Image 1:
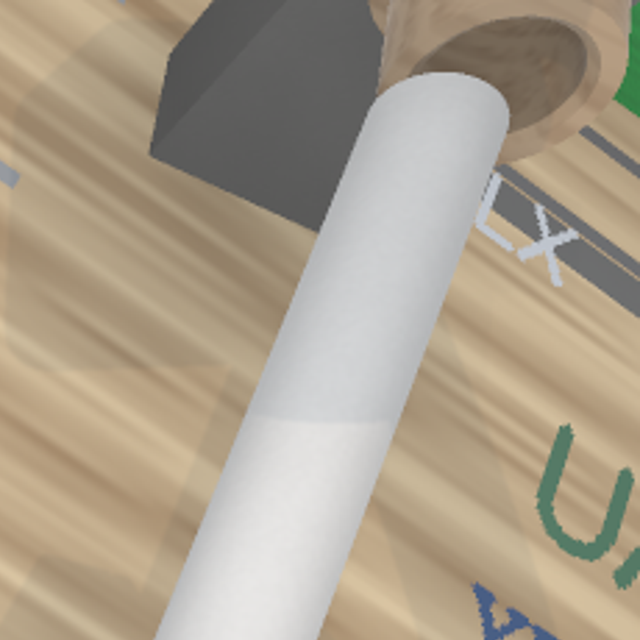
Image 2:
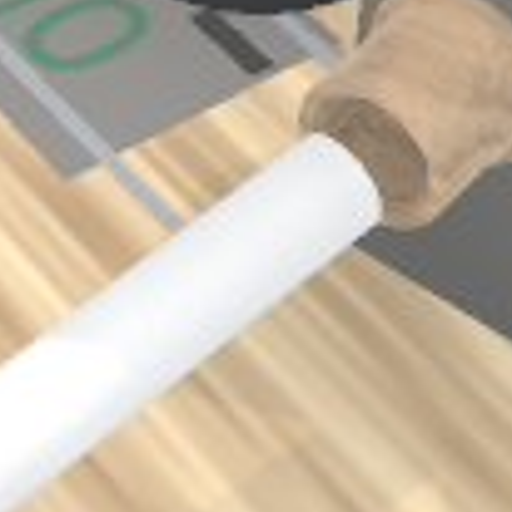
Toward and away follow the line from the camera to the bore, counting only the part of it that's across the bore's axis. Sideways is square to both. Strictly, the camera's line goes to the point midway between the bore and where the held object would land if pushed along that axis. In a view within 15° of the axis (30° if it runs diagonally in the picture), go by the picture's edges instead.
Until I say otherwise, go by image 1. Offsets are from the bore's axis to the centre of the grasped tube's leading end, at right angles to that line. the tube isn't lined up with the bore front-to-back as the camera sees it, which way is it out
back, away from the camera
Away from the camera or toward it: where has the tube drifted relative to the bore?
Away from it
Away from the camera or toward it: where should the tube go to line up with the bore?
Toward it
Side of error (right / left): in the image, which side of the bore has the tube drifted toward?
Left
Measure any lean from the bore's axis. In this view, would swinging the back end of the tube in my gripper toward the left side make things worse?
Yes
